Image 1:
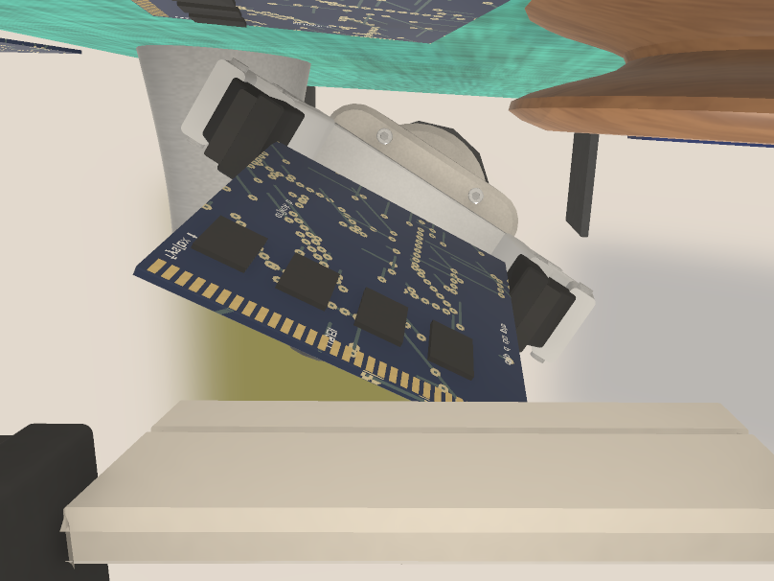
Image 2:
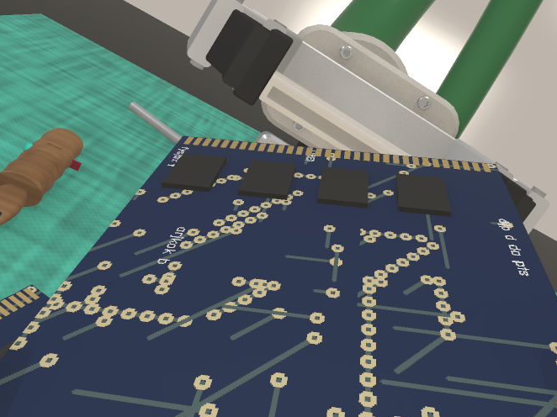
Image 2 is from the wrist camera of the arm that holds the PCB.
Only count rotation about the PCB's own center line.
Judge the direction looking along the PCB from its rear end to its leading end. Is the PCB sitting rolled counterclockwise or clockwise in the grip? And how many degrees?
2° clockwise
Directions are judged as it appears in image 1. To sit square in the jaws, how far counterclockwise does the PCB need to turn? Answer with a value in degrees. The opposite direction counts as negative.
-2
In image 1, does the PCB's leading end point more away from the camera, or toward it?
Toward
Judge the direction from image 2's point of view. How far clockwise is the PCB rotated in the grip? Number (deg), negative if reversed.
2
